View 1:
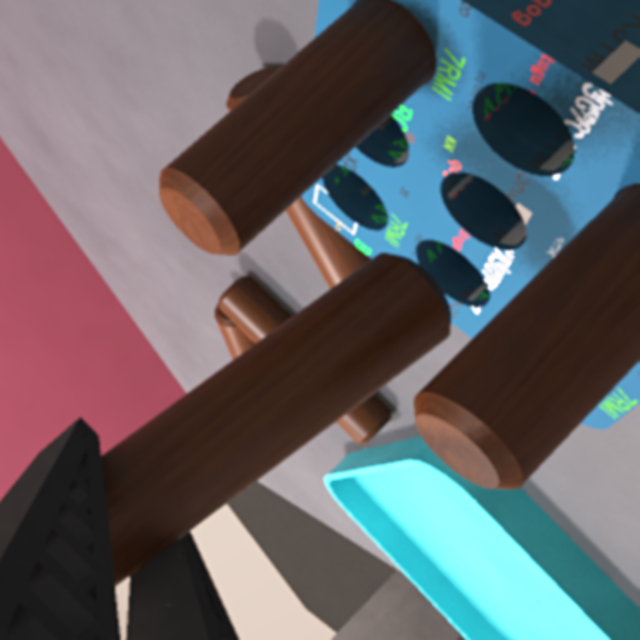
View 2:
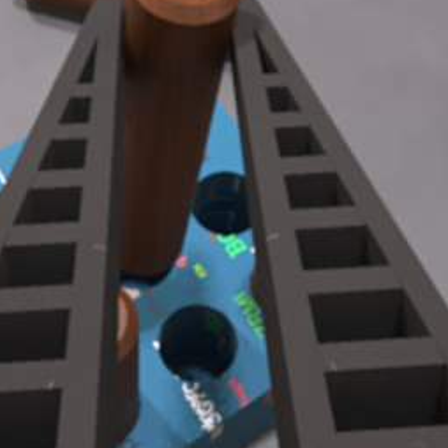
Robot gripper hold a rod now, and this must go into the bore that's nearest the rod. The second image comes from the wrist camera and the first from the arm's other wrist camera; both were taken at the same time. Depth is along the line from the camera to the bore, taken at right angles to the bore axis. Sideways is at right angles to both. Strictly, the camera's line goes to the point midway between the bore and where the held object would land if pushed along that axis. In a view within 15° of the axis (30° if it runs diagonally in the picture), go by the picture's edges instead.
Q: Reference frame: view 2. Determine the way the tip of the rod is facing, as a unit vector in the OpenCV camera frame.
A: [-0.14, 0.69, 0.71]
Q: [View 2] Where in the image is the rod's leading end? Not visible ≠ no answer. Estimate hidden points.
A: (141, 243)
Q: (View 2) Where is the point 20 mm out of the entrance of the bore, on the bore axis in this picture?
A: (137, 211)
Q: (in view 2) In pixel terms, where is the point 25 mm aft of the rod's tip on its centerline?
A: (154, 170)
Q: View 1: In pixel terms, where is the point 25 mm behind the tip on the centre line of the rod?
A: (296, 381)
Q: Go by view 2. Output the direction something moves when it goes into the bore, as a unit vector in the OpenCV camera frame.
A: [-0.05, 0.63, 0.78]
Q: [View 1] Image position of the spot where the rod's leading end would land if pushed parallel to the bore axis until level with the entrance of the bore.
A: (511, 202)
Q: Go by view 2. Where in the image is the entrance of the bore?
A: (137, 254)
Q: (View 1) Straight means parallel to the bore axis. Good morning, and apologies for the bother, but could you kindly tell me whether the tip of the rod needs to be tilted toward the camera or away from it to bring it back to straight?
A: Away
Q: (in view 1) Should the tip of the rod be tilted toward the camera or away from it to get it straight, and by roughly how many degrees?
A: Away from the camera, 3.1°
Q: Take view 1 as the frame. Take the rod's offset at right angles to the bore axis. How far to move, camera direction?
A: 8.1 mm away from the camera.
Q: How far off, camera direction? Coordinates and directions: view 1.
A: 8.1 mm too close to the camera.
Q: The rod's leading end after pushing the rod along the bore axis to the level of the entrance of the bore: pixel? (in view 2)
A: (142, 288)
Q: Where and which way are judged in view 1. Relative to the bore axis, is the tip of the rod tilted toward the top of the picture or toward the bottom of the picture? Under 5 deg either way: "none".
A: down
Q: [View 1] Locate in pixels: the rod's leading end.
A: (421, 289)
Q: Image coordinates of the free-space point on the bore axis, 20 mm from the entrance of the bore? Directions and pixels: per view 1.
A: (403, 287)
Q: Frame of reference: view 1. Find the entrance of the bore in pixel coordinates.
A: (482, 211)
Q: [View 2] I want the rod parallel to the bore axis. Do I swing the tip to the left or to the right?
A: right
